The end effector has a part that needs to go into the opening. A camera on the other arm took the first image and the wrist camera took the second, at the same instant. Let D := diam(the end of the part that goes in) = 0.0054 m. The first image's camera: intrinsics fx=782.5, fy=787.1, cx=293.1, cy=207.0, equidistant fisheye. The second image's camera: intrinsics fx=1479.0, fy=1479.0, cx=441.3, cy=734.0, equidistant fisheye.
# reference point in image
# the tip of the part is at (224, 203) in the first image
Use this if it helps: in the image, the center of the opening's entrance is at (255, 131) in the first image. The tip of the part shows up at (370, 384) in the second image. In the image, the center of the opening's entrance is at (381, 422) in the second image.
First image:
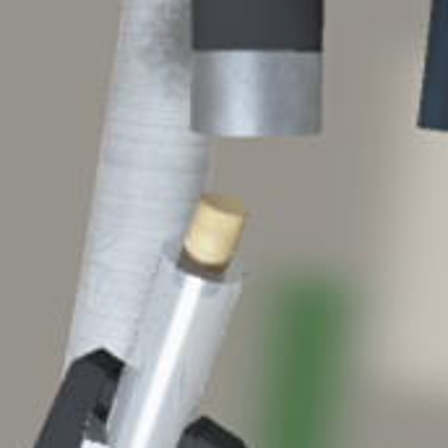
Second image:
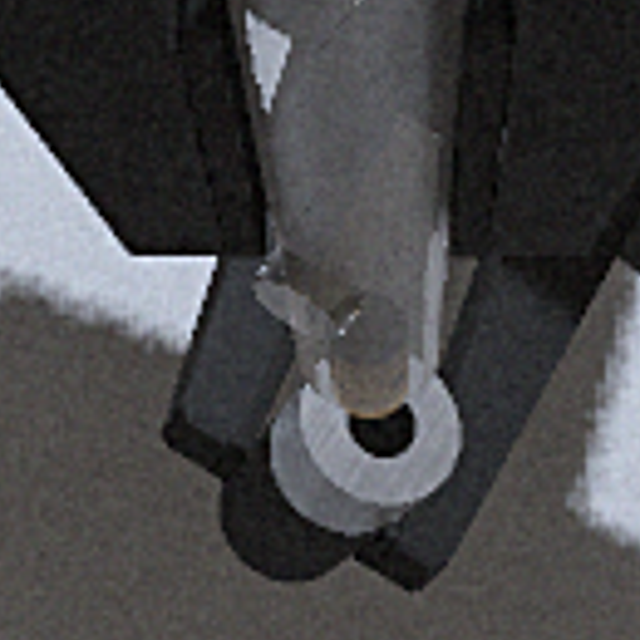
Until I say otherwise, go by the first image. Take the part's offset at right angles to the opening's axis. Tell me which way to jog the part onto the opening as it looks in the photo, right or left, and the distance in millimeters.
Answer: Right, 3 millimeters
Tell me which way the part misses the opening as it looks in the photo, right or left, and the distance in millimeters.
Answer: Left, 3 millimeters
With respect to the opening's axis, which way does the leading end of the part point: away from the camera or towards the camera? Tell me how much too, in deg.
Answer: towards, 12°
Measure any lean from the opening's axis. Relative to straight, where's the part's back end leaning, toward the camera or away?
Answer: It's leaning away from the camera.
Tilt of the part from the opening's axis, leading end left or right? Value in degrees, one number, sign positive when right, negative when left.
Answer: 18
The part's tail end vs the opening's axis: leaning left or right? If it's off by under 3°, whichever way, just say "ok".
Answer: left
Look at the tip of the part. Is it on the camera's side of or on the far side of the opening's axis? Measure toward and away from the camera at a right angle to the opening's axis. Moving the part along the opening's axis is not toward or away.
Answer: far side
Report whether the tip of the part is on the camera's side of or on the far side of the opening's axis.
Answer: far side
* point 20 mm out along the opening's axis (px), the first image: (253, 323)
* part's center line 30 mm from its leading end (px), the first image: (149, 421)
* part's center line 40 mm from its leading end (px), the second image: (351, 71)
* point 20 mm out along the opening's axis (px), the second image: (492, 317)
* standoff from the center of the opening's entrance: 8 mm
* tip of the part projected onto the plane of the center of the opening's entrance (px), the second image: (334, 422)
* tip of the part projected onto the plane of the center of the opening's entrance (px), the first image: (225, 128)
